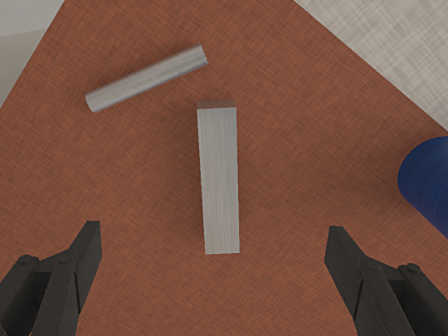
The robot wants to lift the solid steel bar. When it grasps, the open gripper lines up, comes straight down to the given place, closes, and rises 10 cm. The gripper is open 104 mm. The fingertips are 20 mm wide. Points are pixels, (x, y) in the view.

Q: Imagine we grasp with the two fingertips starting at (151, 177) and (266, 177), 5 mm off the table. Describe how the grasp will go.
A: It's held firmly, and lifts cleanly.
